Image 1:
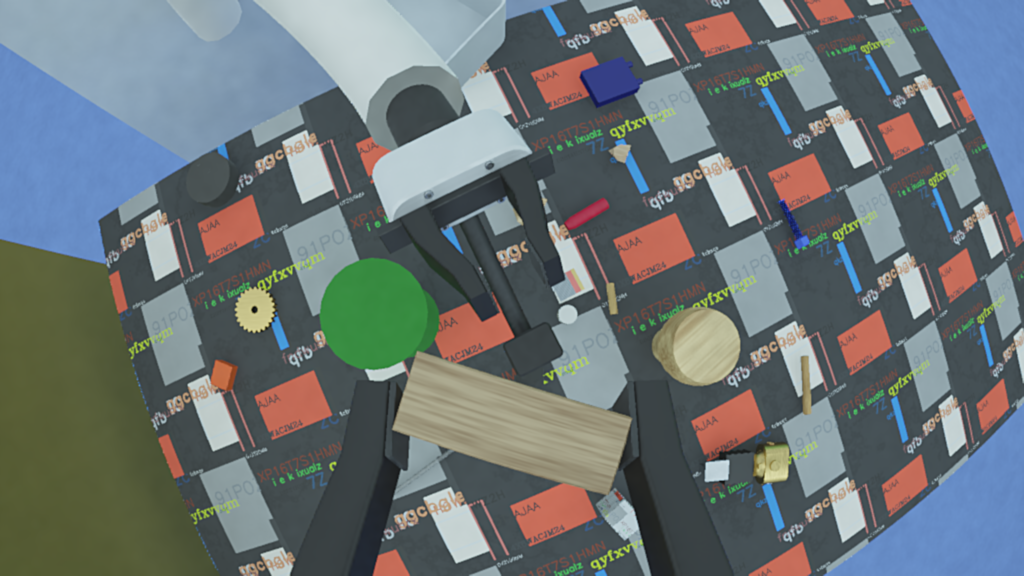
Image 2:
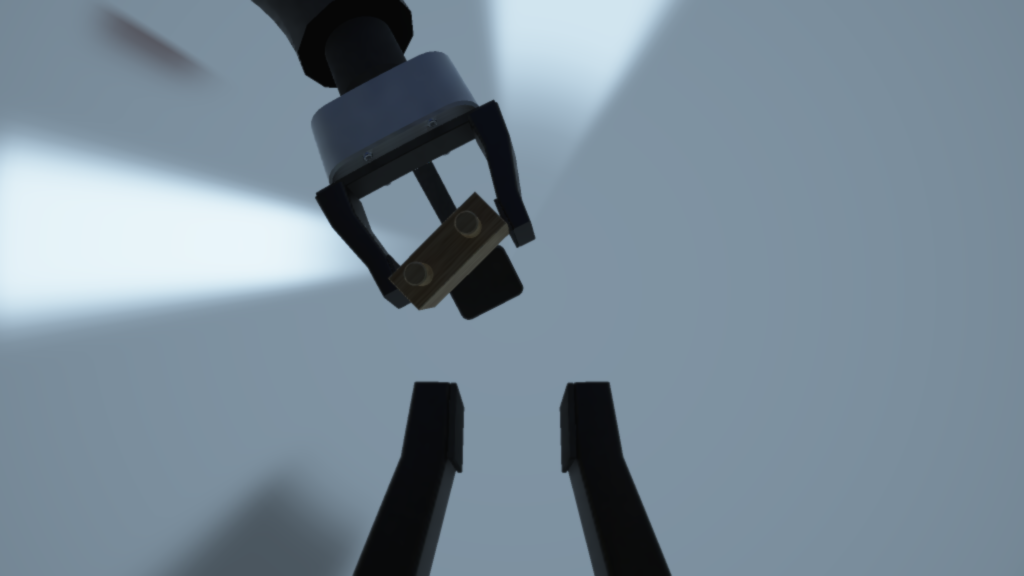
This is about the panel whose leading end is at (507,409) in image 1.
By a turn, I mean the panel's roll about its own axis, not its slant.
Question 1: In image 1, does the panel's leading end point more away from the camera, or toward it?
away
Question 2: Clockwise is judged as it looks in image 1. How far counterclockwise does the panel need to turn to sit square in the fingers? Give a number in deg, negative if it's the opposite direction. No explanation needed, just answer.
17
